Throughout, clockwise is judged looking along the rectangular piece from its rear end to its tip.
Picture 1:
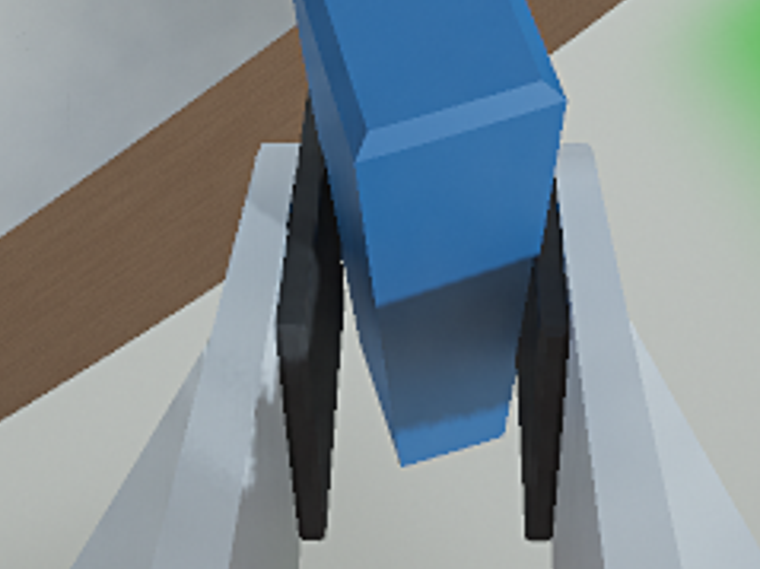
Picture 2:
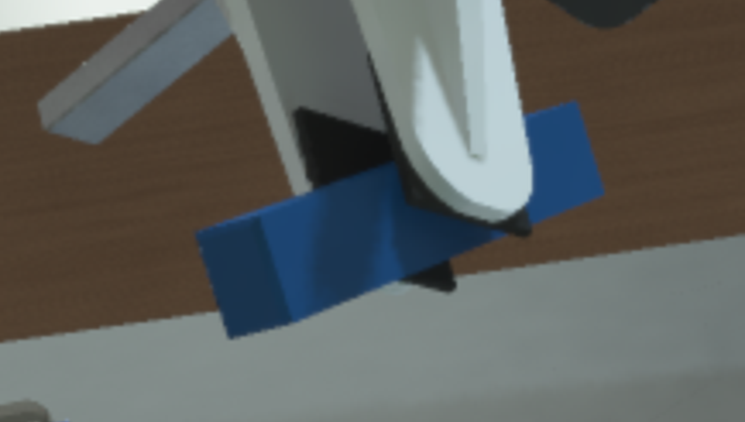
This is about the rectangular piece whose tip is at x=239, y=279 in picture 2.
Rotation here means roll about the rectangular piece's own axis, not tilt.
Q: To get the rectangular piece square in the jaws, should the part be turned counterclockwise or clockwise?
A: clockwise
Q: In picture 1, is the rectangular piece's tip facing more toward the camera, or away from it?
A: away
